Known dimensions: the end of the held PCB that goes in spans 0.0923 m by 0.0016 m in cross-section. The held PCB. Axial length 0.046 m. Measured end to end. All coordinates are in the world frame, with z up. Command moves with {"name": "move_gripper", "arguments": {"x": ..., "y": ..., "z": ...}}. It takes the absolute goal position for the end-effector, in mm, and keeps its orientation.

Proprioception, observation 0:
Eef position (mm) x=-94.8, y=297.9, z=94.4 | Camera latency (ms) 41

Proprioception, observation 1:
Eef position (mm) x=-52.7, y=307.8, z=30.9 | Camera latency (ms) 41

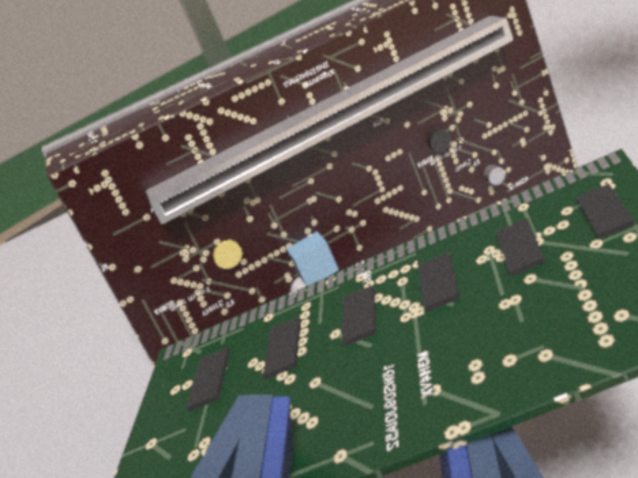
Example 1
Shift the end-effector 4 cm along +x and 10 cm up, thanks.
{"name": "move_gripper", "arguments": {"x": -12.7, "y": 307.8, "z": 130.9}}
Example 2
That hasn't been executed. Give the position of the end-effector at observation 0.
x=-94.8, y=297.9, z=94.4
